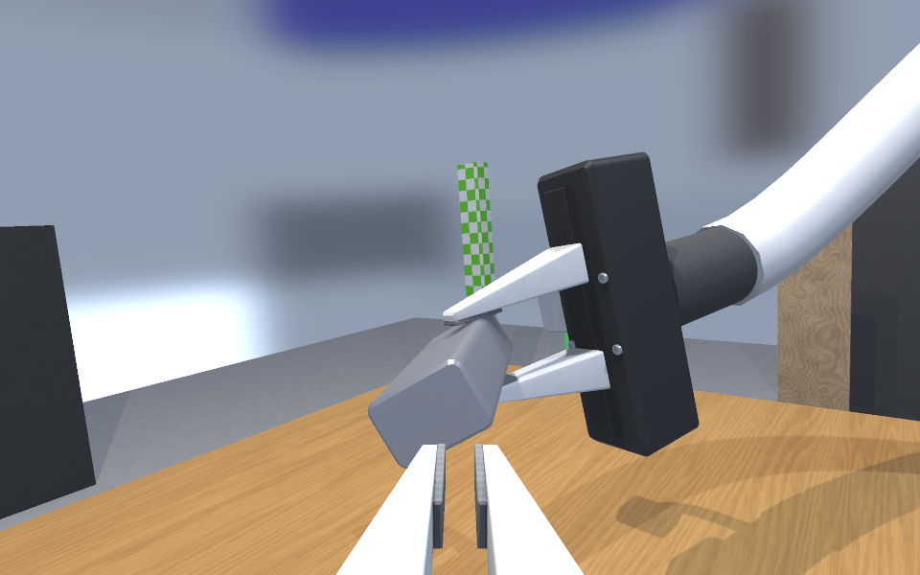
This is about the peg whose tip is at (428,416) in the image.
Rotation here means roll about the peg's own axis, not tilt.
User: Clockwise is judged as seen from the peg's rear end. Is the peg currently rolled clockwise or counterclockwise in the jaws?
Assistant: clockwise
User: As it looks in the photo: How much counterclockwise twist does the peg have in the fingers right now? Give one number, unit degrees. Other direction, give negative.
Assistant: 19
